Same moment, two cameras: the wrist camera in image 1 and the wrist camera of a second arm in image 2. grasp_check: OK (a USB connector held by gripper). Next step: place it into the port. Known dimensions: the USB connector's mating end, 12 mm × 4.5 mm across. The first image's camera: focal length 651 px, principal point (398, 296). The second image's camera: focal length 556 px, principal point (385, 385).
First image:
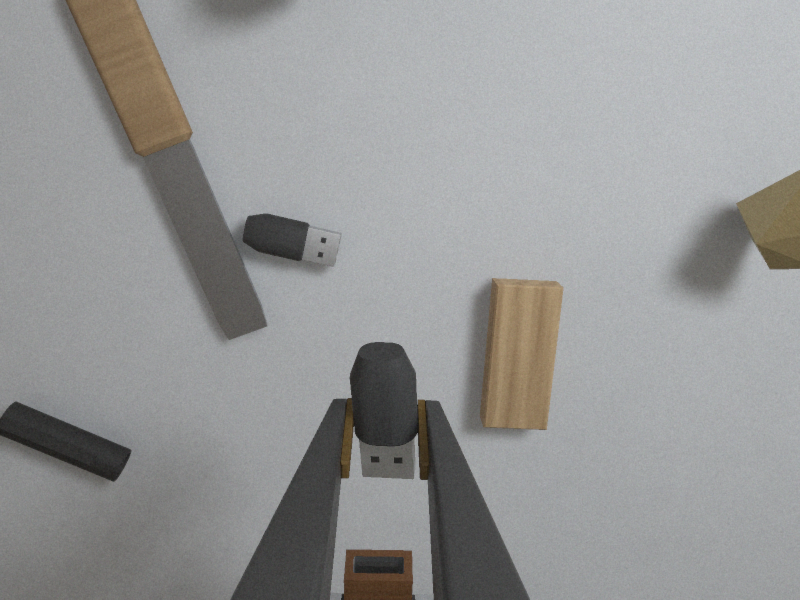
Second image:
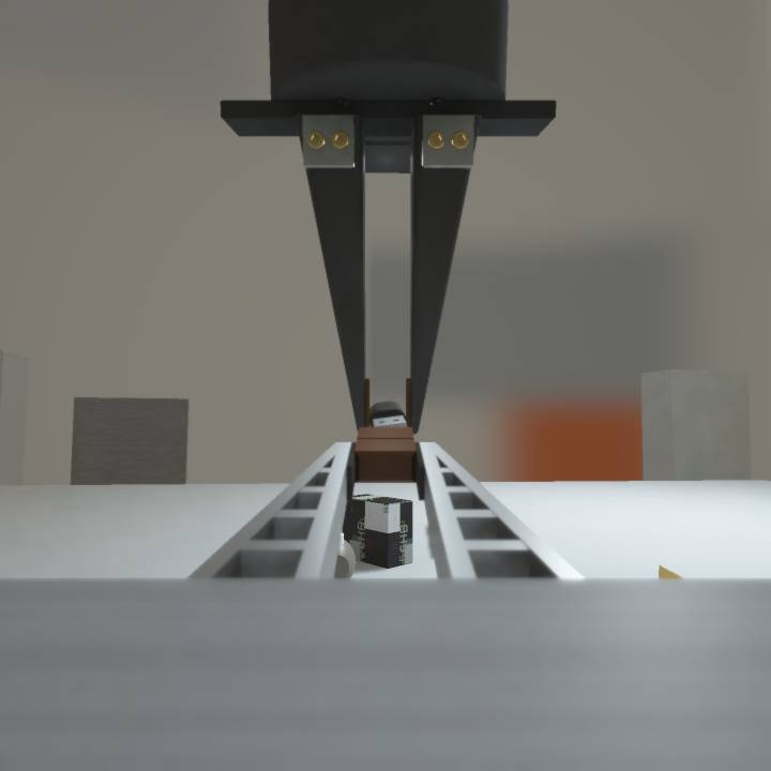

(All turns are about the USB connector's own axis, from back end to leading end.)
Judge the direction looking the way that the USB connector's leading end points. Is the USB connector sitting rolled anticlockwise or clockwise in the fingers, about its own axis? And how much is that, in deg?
7 degrees clockwise
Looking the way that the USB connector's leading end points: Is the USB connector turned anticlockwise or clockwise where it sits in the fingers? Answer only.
Clockwise
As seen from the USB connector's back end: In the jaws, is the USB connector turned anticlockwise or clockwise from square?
Clockwise
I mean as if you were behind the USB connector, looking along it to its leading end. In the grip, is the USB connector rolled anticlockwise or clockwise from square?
Clockwise
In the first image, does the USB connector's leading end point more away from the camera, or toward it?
Away
